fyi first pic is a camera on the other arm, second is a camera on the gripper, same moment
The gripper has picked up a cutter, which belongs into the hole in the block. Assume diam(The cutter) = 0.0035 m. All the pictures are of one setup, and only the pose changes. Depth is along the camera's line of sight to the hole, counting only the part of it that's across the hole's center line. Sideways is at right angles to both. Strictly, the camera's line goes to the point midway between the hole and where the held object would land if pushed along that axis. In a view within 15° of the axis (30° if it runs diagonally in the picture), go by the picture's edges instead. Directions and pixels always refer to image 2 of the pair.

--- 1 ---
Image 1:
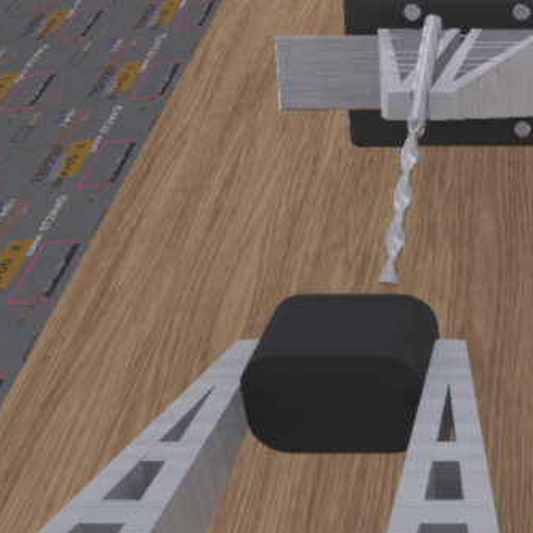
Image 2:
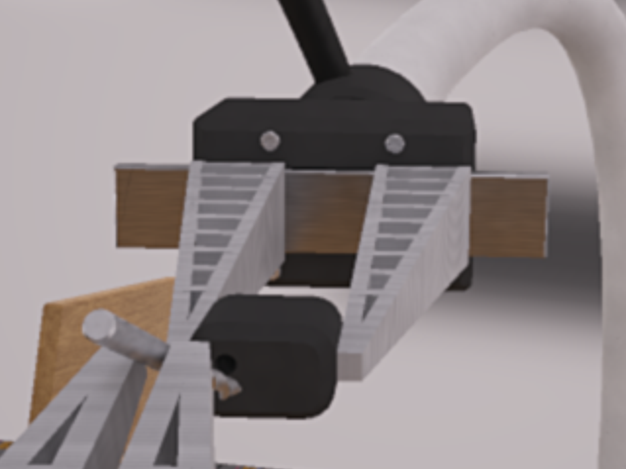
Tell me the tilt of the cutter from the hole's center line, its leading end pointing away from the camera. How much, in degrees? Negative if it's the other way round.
+26
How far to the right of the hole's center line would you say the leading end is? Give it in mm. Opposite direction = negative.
+3
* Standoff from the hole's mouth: 10 mm

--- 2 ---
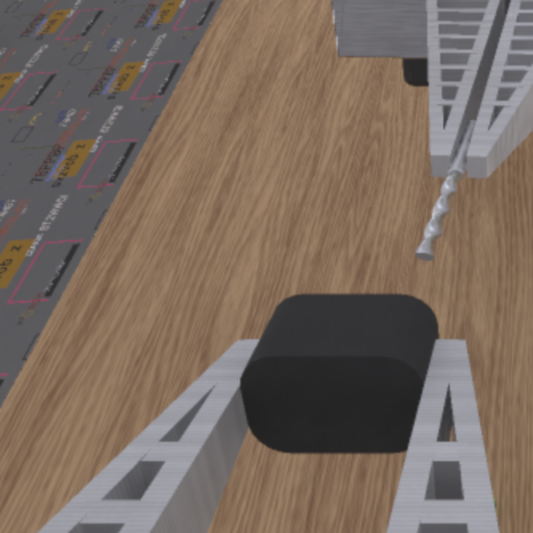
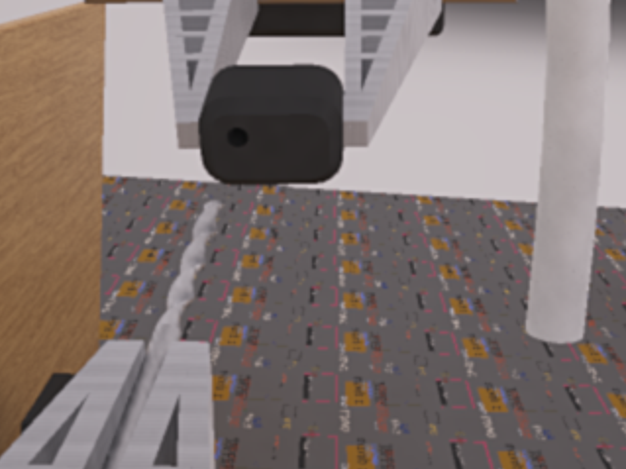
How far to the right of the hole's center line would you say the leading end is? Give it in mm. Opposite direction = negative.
-1
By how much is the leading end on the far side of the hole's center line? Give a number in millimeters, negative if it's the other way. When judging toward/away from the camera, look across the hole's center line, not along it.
+2
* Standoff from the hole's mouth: 21 mm

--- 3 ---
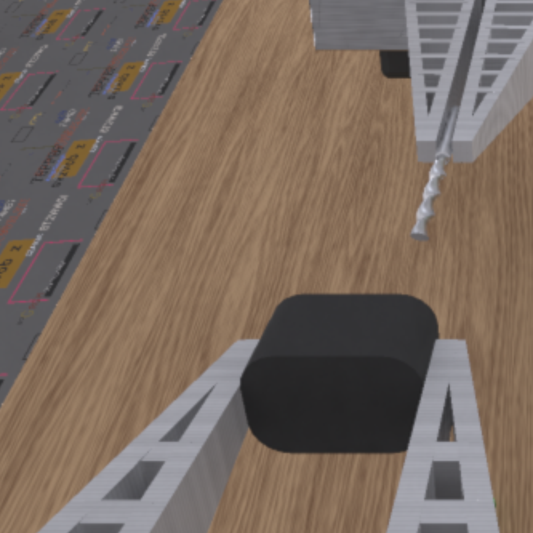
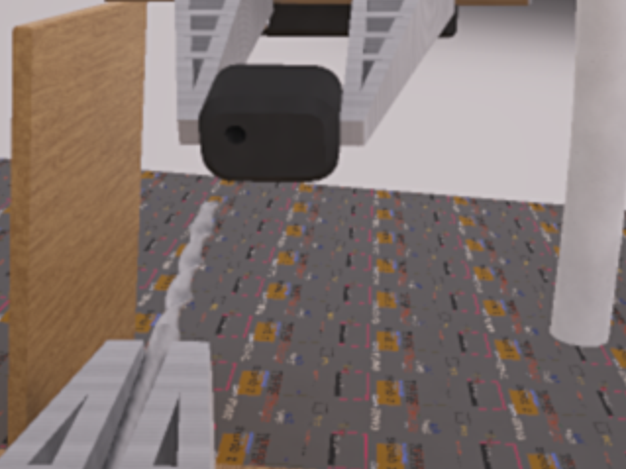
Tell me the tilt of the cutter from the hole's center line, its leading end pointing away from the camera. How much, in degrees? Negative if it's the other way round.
0
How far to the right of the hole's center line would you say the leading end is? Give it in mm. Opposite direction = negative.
0
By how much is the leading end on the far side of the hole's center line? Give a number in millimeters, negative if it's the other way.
0
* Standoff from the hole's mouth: 26 mm

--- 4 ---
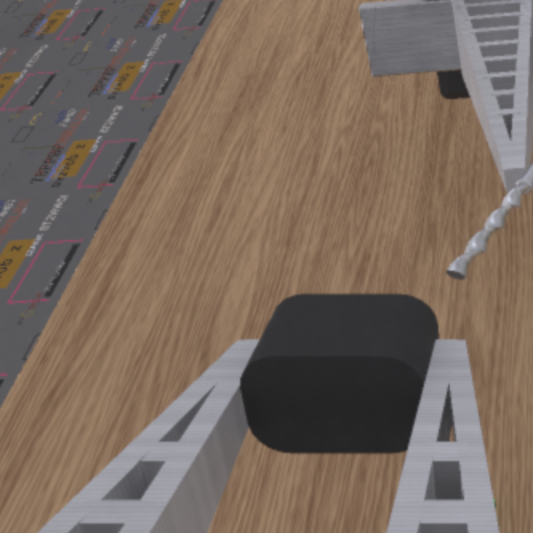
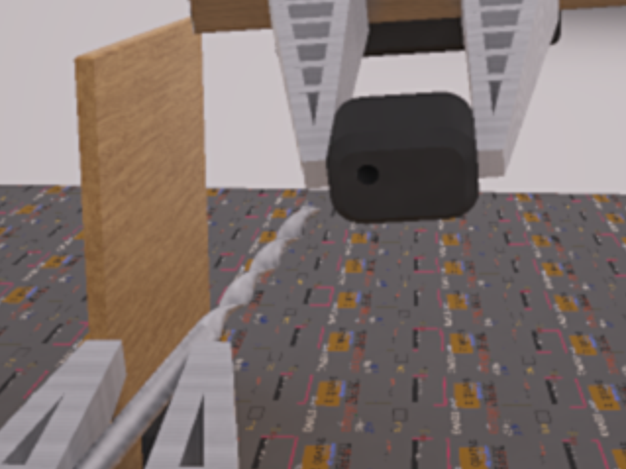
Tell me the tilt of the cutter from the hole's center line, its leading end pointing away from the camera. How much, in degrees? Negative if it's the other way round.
-4
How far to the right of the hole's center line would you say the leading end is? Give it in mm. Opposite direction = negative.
-8
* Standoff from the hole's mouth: 12 mm

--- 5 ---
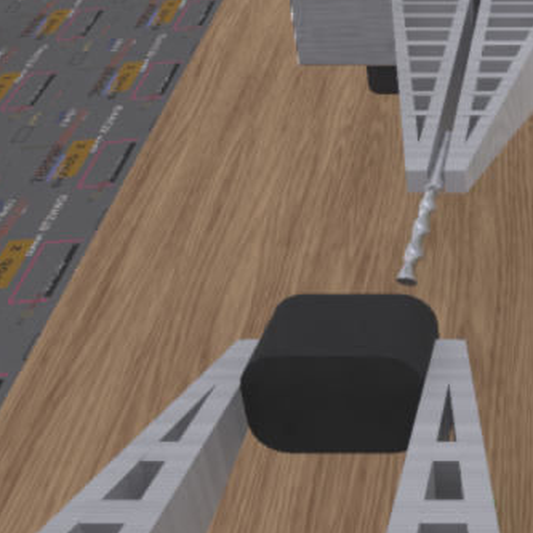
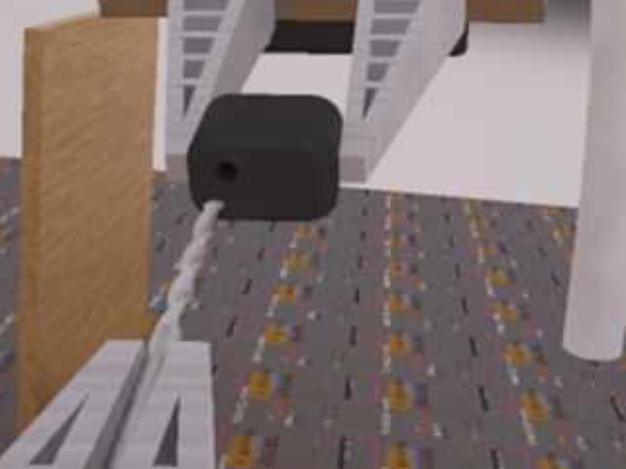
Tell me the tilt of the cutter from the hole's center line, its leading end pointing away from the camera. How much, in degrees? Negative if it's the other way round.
0
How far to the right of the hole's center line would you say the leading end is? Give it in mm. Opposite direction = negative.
0
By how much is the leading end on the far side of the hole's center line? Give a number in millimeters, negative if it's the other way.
0
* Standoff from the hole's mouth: 11 mm

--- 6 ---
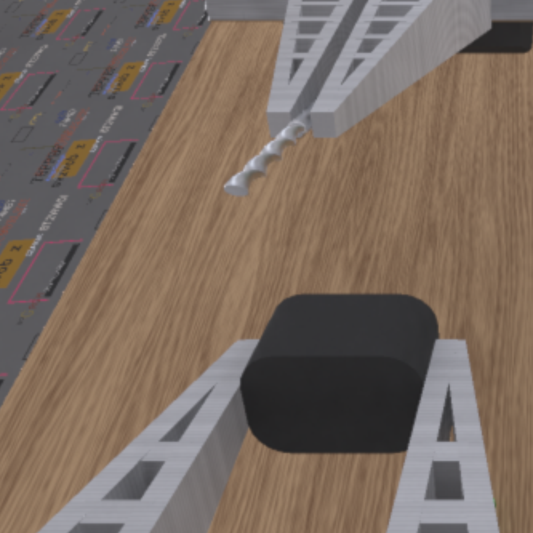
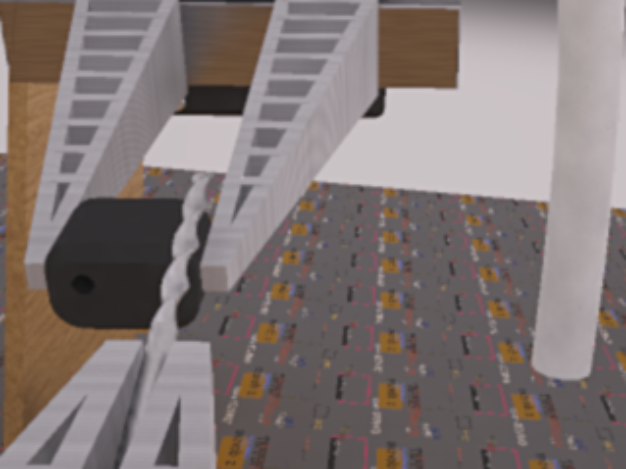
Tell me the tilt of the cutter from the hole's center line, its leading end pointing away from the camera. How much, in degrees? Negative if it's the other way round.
-6
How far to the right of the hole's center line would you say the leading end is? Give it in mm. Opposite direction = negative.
+10
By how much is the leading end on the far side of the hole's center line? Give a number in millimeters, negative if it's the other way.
-29
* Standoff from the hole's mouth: 2 mm
